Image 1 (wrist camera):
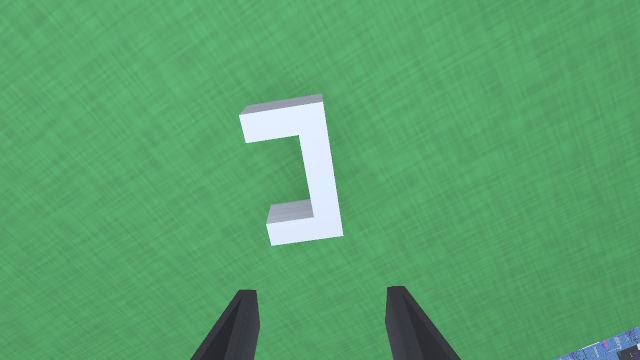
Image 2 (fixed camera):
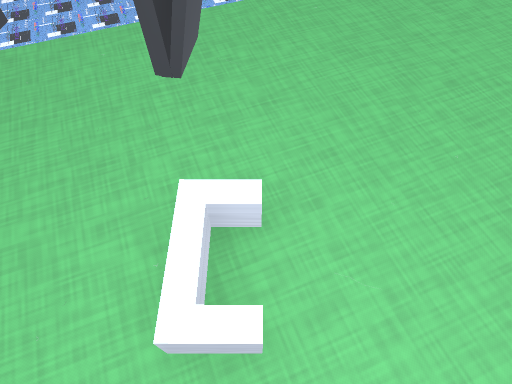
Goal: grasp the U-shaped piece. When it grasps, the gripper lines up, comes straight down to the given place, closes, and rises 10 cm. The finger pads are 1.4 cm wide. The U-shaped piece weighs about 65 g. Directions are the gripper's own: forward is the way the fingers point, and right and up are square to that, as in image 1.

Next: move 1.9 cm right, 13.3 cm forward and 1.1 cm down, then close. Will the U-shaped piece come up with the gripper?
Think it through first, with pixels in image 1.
Open fingertips: (320, 173) and (378, 172)
Their height above the table: 1.4 cm
Way in: a finger hits the U-shaped piece at (318, 191).
Answer: No

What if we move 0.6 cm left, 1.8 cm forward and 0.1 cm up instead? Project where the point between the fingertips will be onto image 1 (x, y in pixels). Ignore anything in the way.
(304, 266)

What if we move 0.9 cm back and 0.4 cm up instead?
(322, 319)

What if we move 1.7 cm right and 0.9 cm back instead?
(385, 327)

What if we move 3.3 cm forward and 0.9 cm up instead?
(320, 223)

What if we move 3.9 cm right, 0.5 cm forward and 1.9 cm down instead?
(441, 338)

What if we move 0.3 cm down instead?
(322, 313)

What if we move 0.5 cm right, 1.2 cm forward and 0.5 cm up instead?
(337, 266)

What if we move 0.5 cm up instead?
(321, 294)
